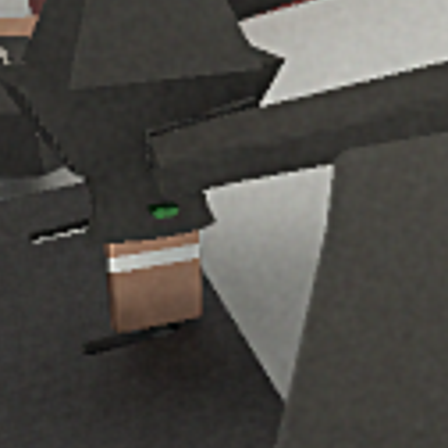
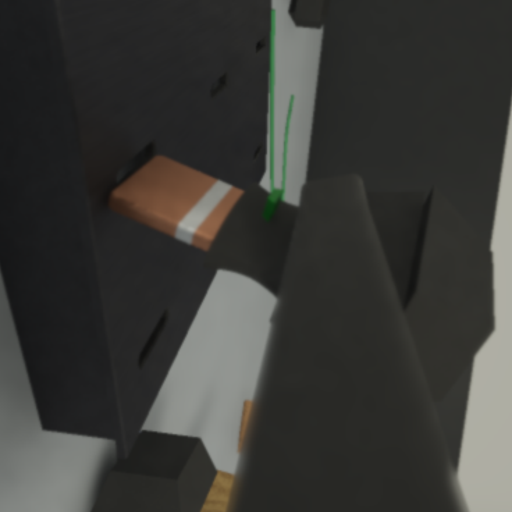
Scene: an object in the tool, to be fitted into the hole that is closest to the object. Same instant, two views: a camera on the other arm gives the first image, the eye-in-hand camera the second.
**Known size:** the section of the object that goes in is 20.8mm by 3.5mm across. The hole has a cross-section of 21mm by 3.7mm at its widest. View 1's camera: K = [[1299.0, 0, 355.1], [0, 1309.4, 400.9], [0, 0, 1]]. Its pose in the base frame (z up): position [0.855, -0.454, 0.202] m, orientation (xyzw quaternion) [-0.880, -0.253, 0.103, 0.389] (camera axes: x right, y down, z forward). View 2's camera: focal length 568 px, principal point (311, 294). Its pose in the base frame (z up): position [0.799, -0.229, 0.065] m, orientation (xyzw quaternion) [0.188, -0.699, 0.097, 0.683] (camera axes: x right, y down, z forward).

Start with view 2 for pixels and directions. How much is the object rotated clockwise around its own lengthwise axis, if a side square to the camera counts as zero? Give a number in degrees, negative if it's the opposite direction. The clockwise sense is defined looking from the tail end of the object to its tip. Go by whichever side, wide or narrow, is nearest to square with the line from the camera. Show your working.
Across its tip, its midline runs from (133, 186) to (136, 172)
Square to the camera, that would run from (131, 187) to (138, 172)
So it's rolled about 34° anticlockwise
Answer: -34
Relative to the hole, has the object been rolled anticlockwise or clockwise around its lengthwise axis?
anticlockwise
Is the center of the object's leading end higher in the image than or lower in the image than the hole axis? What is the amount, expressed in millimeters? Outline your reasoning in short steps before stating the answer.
Tip at (134, 179), hole at (138, 165)
Gap along the axis ≈ 1.7 mm
Pushed straight in, it lands at (126, 178)
Its miss has a component of 15.0 px toward the bottom of the picture
Scale that way ≈ 5.06 px/mm
Offset = 15.0 / 5.06 = 3.0 mm
Answer: lower, 3.0 mm
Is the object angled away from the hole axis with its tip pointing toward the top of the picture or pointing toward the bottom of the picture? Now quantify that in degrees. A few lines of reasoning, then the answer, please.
Tip at (134, 179)
50 mm back along its center line: (368, 280)
If it were straight, that would be at (389, 209)
The difference has a component of 73.7 px toward the bottom of the picture
At about 5.15 px/mm, that's 73.7 / 5.15 = 14.3 mm
Its tail end leans asin(14.3 / 50) = 17° that way, so its tip points toward the top of the picture
Answer: up, 17°
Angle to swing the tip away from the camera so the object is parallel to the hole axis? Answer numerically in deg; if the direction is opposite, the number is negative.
0
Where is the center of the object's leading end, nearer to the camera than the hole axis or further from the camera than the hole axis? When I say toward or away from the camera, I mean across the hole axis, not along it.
nearer
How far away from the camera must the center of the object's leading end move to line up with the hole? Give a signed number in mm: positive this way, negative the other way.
+5.9
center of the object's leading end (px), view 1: (157, 322)
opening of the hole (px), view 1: (130, 337)
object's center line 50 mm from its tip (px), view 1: (142, 90)
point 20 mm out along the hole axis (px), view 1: (120, 262)
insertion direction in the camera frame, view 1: [-0.01, 0.74, 0.68]
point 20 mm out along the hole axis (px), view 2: (233, 176)
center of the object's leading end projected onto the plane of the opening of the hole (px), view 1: (158, 328)
